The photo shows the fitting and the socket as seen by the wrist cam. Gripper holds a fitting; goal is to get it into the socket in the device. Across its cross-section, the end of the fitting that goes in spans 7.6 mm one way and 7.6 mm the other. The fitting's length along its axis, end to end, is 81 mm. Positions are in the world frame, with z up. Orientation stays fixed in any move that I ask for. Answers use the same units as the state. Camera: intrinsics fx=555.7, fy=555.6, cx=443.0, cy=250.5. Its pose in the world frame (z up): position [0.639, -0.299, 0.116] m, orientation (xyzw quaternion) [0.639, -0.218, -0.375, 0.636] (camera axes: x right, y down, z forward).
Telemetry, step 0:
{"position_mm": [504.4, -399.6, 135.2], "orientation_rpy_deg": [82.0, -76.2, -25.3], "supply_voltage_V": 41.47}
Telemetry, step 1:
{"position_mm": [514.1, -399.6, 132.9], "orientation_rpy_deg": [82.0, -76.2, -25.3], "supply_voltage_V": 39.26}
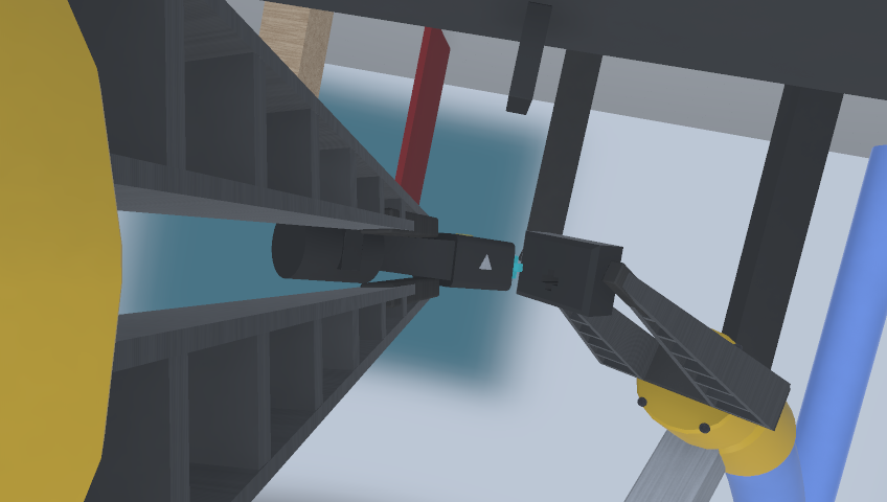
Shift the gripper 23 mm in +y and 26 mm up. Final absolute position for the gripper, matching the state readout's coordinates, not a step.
[514.1, -376.6, 158.9]
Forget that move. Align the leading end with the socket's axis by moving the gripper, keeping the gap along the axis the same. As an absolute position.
[510.4, -399.9, 138.2]
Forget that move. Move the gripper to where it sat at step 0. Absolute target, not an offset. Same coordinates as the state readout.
[504.4, -399.6, 135.2]
